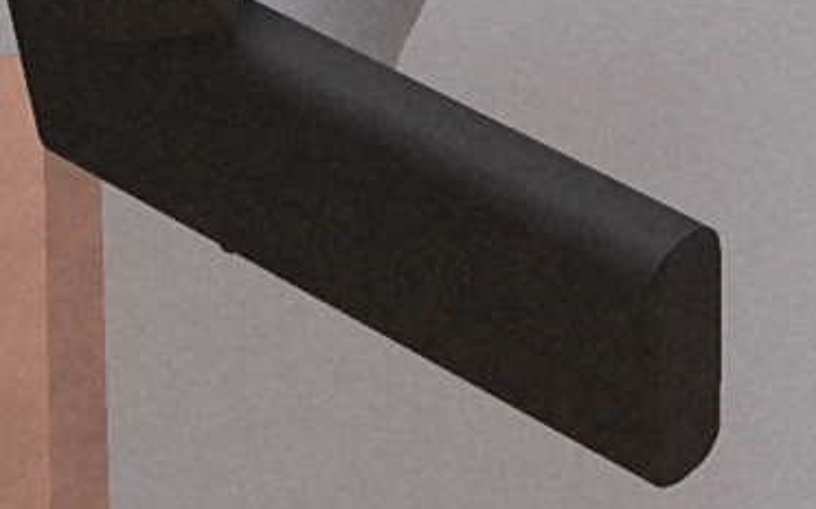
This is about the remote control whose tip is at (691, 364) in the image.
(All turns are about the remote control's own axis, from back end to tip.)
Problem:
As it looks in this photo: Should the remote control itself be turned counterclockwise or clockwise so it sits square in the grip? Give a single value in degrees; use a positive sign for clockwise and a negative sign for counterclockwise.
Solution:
-18
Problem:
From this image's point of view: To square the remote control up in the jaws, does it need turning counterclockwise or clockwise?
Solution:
counterclockwise
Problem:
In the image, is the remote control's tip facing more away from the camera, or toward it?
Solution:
toward
